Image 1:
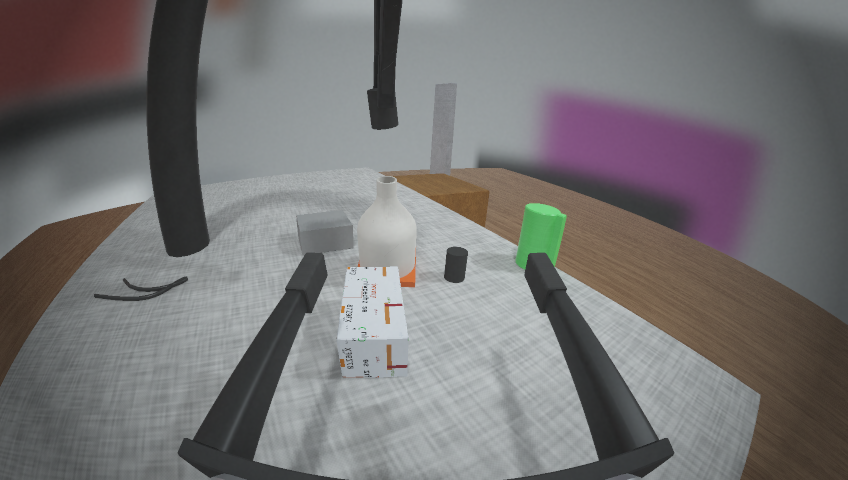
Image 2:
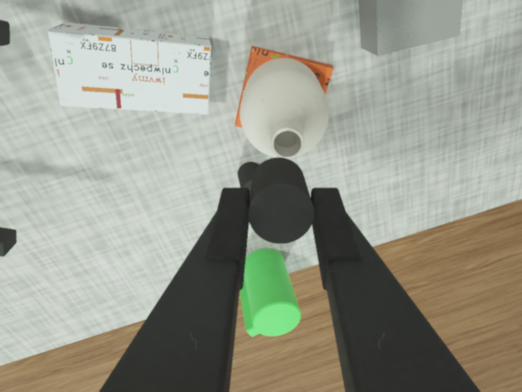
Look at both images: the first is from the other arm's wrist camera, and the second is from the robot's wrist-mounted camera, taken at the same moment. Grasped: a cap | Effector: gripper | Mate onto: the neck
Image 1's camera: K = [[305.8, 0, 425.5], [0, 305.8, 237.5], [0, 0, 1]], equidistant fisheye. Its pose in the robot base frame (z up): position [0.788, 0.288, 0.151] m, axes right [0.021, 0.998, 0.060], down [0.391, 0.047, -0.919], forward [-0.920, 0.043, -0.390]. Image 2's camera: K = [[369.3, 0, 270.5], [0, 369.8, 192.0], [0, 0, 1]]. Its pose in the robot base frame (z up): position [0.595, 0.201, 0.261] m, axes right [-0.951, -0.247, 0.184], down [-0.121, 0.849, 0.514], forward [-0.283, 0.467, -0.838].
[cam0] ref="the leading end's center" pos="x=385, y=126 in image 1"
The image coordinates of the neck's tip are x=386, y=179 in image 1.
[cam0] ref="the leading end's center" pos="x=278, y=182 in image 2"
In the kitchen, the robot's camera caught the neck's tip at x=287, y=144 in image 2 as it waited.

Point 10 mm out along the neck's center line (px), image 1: x=386, y=168
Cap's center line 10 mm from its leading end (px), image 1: x=383, y=113
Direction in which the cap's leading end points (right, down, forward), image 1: [0.07, 0.82, 0.57]
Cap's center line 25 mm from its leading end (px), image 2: x=280, y=209
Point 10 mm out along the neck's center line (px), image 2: x=288, y=151
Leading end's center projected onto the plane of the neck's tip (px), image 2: x=276, y=139
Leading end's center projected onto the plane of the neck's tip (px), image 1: x=384, y=182

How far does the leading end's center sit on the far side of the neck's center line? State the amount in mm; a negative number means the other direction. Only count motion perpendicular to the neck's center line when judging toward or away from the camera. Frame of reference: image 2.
-3

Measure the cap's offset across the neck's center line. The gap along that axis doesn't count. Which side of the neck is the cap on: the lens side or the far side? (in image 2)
the lens side

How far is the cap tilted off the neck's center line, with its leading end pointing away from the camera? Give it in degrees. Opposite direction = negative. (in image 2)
+7

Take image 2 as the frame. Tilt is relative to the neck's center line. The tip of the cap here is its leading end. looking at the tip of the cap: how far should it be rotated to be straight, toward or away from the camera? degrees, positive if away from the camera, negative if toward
-7°
